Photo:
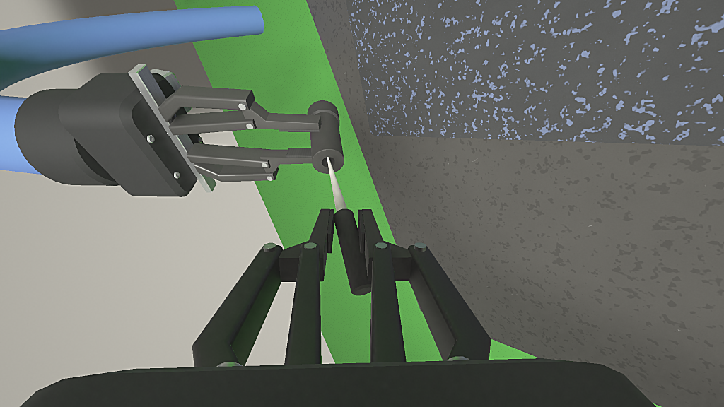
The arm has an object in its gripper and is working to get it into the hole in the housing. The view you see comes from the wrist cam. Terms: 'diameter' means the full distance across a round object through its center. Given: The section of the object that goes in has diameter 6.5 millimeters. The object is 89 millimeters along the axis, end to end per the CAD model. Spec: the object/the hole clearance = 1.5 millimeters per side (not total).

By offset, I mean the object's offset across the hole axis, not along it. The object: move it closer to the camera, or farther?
Farther
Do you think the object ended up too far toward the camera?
Yes
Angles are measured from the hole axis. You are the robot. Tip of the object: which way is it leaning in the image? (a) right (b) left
b
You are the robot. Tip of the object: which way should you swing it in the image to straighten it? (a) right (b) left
a
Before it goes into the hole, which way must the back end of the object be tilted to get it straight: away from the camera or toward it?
The back end must be tilted 4° toward the camera.
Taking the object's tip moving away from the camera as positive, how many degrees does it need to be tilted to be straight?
4°
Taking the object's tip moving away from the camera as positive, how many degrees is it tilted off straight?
-4°
